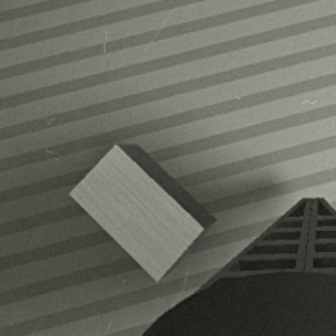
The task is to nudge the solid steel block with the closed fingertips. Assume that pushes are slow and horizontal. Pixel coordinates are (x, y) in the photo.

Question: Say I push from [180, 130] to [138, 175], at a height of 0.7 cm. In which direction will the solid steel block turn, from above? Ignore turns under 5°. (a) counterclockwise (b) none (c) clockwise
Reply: a
